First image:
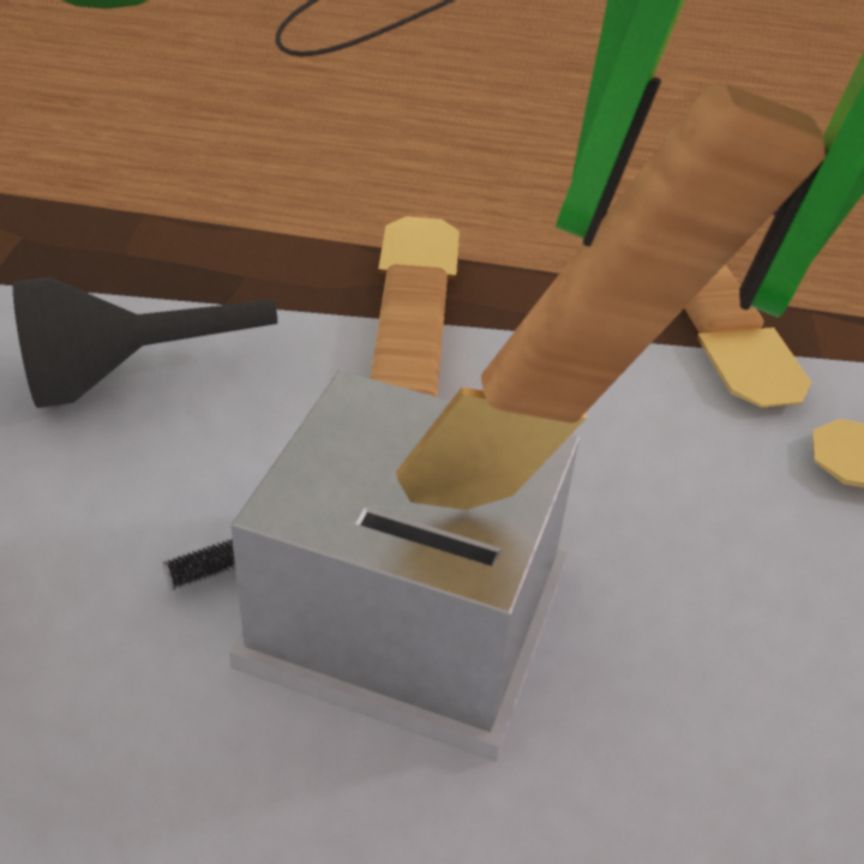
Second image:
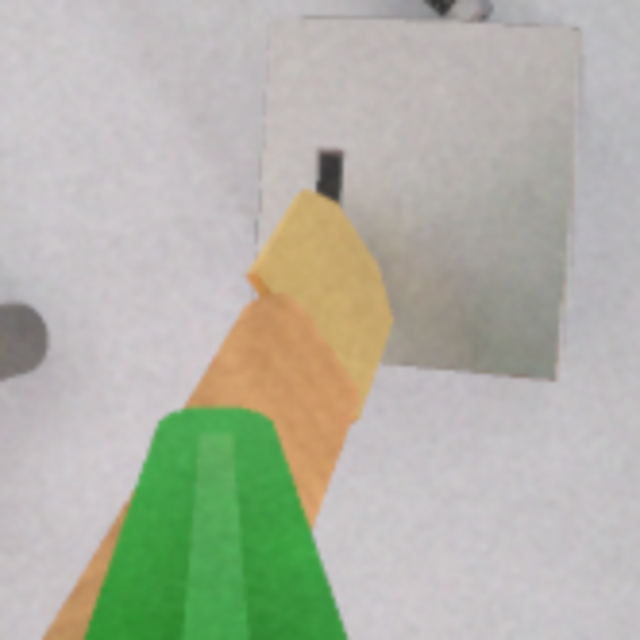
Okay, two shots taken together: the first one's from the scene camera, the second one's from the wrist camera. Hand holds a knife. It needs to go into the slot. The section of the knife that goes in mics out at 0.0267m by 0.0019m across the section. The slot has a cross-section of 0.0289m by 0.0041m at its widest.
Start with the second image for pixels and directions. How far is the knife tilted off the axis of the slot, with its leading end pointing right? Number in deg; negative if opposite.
1.1

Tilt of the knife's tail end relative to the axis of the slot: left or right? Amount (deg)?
Left, 1.1°

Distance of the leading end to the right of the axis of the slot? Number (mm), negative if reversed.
6.3

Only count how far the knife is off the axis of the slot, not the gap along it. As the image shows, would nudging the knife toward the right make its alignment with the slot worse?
Yes

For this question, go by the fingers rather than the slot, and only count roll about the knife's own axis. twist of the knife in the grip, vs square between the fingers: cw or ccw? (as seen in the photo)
ccw

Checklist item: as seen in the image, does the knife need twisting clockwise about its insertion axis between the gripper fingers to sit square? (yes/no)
Yes

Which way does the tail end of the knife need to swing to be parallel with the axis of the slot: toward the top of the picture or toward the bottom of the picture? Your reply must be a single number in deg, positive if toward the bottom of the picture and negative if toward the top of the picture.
-24.5

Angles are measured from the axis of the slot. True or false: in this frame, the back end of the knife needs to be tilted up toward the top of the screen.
True

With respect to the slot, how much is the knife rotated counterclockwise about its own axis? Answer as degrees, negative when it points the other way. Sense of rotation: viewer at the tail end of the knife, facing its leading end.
31.5

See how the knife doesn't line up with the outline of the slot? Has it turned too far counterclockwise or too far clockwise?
counterclockwise
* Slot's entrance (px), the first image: (428, 536)
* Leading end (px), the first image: (438, 504)
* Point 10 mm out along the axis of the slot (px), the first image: (430, 502)
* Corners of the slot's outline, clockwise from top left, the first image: (367, 509), (498, 549), (492, 564), (359, 522)
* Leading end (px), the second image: (356, 236)
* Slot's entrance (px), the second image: (324, 234)
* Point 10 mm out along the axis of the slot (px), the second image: (310, 236)
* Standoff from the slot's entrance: 3.2 mm
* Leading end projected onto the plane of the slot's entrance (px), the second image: (359, 236)
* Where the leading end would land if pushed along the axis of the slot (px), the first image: (437, 515)

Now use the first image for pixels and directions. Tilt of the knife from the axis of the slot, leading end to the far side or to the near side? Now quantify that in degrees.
Far side, 7.0°

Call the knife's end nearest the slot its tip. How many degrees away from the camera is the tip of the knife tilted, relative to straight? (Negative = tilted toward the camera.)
7.0°

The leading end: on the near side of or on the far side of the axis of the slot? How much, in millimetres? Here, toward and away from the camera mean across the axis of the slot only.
Far side, 6.1 mm

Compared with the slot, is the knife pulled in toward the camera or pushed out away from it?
Pushed out
